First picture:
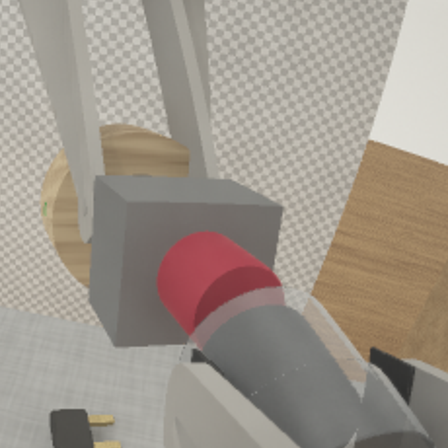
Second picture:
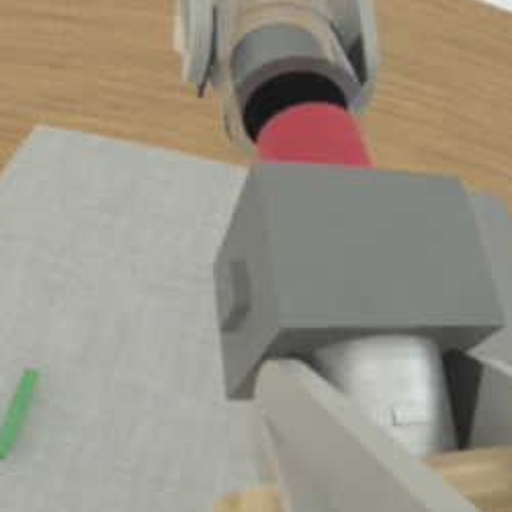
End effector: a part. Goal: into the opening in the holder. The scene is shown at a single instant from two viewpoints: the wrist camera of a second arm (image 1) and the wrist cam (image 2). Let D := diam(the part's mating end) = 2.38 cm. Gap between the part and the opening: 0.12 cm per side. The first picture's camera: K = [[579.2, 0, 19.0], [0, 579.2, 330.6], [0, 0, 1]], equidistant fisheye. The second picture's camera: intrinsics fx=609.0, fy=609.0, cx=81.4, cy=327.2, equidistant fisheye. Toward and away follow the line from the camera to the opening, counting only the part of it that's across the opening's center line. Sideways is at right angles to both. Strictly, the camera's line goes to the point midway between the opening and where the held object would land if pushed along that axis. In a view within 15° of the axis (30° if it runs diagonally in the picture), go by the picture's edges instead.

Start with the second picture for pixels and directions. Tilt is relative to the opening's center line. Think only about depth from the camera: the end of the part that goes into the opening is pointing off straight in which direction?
Toward the camera

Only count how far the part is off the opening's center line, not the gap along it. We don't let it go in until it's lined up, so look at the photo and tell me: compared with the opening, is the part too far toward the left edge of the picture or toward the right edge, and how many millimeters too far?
Toward the right edge, 1.1 mm

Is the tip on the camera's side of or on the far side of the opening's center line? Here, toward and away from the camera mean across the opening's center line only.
camera's side

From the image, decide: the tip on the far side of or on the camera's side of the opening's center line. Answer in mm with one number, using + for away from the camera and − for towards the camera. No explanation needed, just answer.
-2.5
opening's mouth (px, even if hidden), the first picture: (256, 357)
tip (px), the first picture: (241, 314)
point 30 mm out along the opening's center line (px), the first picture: (210, 280)
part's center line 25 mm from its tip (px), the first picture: (197, 273)
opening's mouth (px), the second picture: (295, 115)
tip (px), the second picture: (307, 137)
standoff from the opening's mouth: 11.5 mm
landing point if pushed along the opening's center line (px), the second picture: (297, 106)
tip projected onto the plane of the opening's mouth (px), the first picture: (260, 347)
